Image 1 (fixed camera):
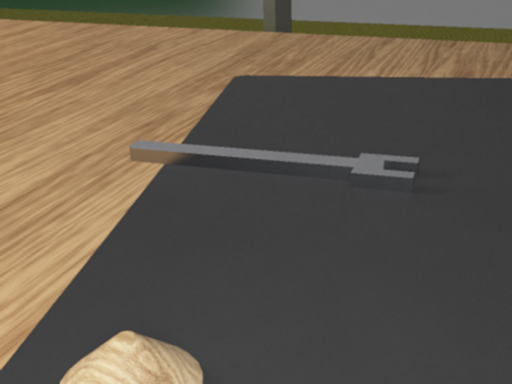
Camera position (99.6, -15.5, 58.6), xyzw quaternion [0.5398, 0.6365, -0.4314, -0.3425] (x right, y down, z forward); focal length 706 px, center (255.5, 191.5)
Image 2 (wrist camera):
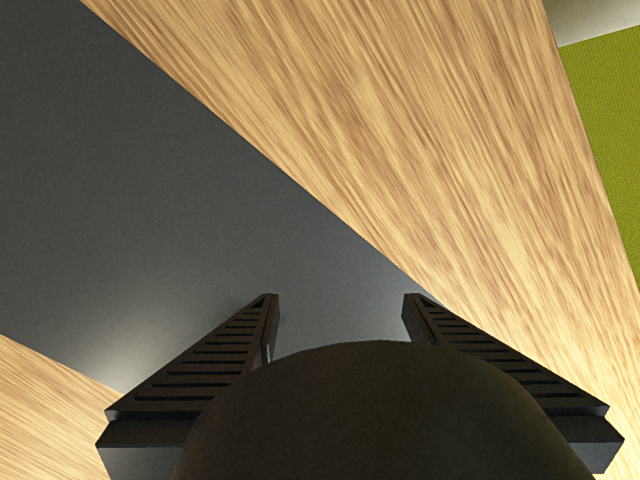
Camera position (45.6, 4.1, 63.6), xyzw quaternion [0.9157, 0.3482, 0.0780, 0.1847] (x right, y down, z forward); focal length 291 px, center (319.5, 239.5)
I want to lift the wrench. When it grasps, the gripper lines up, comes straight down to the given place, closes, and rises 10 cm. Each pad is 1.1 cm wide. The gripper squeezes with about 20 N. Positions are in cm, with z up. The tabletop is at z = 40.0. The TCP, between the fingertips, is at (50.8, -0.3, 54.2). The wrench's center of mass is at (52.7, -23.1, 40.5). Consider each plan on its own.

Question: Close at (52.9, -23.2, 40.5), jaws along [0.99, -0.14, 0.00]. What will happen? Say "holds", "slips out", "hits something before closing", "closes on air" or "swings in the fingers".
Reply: holds

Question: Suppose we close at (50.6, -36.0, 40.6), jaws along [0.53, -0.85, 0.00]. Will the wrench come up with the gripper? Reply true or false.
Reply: false

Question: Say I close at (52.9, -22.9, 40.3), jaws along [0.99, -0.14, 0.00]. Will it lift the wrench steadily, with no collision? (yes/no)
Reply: yes

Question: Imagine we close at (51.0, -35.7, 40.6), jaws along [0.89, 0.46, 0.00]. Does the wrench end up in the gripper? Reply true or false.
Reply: false

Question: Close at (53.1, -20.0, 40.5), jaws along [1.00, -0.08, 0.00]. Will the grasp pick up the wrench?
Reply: Yes

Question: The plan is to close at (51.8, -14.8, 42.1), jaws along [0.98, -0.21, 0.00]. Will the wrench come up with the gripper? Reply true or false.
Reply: false
